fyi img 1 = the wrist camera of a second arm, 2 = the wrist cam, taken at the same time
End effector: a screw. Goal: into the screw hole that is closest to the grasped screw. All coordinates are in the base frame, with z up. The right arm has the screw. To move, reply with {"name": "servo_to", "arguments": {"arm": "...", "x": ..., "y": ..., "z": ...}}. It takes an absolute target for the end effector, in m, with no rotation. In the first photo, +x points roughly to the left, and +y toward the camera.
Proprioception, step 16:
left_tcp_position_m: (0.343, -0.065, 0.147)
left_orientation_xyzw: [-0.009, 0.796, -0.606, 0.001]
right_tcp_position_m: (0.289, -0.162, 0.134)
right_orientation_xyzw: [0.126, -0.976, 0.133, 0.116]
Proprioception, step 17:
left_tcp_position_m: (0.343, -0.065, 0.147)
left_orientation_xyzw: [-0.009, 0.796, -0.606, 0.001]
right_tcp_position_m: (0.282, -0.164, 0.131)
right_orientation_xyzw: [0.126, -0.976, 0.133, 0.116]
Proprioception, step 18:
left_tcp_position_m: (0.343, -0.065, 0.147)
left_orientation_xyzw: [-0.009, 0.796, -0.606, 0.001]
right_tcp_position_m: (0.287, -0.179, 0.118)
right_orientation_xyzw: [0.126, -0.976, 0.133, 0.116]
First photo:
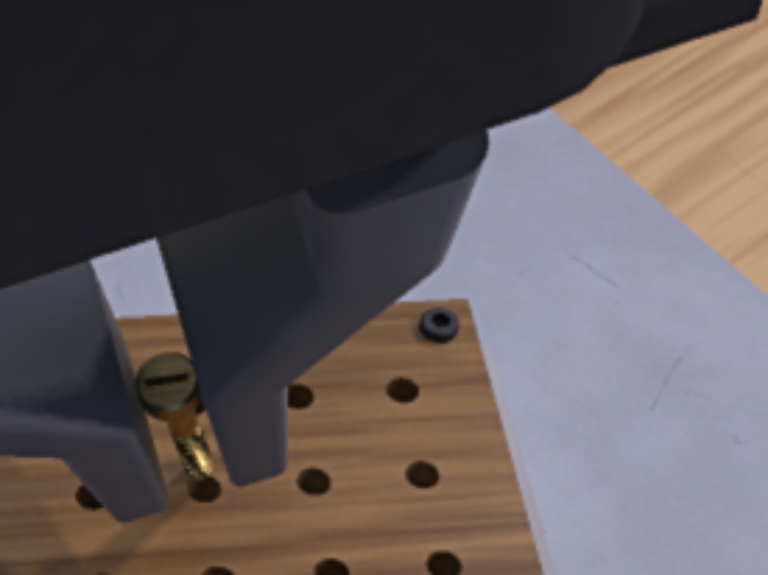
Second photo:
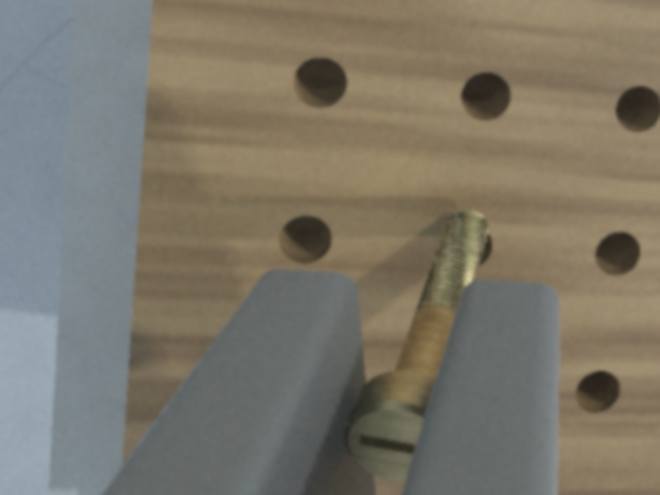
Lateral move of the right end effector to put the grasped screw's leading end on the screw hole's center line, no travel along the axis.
{"name": "servo_to", "arguments": {"arm": "right", "x": 0.286, "y": -0.176, "z": 0.118}}
